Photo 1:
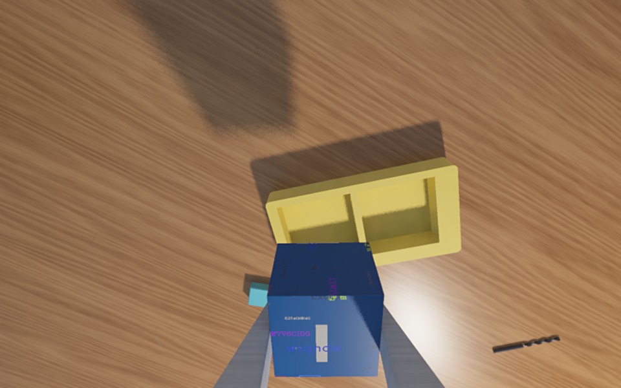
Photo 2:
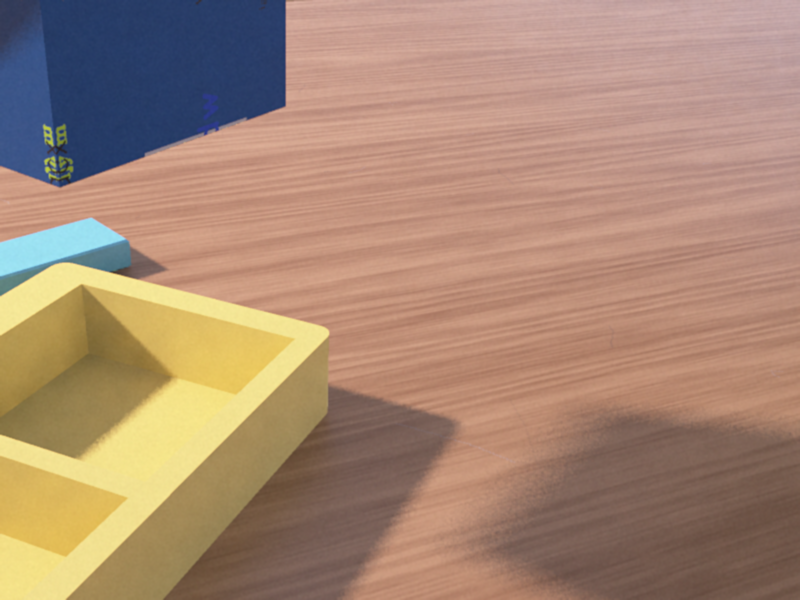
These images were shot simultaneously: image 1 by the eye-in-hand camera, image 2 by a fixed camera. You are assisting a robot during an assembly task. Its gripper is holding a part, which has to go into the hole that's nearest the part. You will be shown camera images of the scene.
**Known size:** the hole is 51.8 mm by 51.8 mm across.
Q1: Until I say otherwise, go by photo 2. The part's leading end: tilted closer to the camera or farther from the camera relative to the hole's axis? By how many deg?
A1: 0.0°
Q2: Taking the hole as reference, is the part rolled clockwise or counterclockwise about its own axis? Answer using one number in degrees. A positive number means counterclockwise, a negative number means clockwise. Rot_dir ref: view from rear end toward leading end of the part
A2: -11.3
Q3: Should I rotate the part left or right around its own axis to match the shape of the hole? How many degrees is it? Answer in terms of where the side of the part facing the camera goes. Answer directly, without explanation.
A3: right, 11.3°
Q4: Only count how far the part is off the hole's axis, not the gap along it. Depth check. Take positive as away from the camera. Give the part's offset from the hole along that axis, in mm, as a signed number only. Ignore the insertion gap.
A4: +0.7
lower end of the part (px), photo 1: [323, 279]
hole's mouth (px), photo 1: [320, 233]
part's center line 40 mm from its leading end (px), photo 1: [325, 336]
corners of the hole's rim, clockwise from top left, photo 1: [276, 208], [350, 193], [362, 256], [294, 268]
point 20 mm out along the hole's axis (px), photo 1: [321, 248]
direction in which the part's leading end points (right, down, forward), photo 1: [0.01, -0.39, 0.92]
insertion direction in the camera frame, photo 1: [0.01, -0.39, 0.92]
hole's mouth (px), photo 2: [108, 368]
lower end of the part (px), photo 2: [77, 110]
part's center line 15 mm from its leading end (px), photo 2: [68, 19]
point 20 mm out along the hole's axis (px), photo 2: [100, 272]
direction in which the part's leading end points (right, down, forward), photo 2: [-0.05, 0.88, 0.47]
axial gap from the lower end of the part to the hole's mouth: 50.1 mm
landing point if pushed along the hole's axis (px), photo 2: [101, 366]
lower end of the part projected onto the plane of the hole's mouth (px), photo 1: [321, 234]
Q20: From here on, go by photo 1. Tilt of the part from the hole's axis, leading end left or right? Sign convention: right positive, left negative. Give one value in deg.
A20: 0.0
